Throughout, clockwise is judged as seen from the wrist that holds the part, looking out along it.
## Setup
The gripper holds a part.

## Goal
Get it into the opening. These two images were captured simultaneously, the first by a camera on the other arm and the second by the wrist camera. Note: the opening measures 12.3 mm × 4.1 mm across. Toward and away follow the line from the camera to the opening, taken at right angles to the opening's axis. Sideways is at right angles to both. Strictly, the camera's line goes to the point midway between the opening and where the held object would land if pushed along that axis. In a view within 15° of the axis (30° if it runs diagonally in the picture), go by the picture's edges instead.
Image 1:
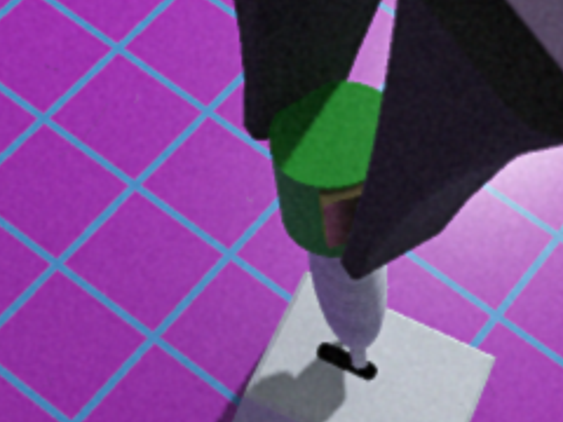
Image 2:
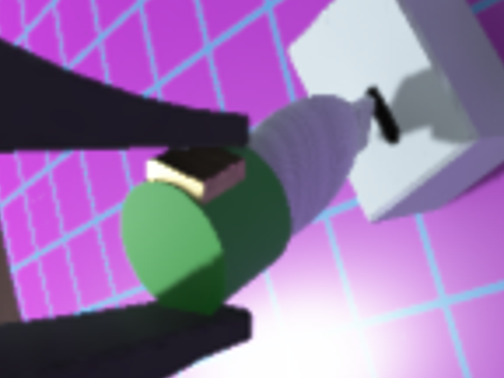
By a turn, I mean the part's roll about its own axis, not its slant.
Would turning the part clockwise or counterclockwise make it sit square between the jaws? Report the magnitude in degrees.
20° counterclockwise
